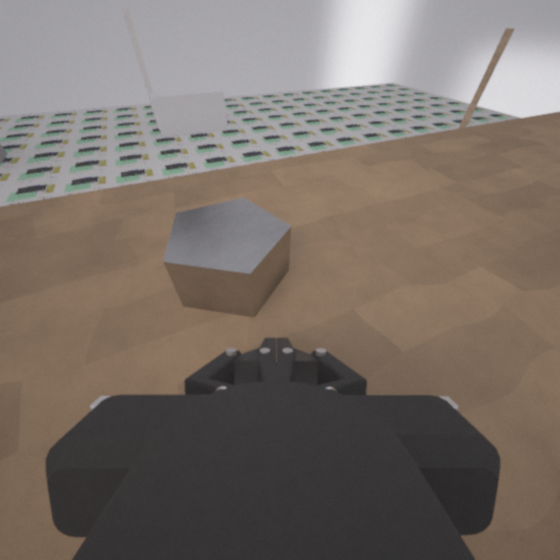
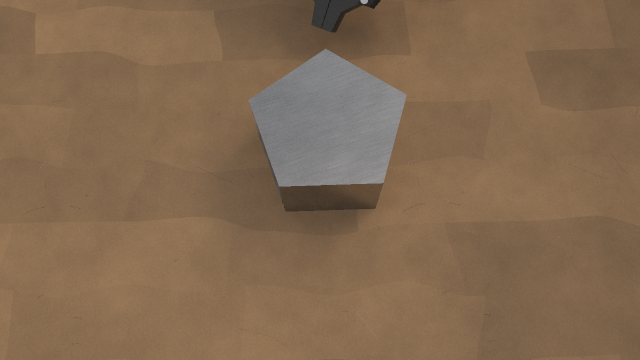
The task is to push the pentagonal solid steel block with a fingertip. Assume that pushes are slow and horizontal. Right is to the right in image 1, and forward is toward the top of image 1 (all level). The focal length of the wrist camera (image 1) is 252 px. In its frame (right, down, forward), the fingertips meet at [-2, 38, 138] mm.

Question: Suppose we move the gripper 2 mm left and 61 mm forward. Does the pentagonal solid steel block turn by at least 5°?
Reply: Yes
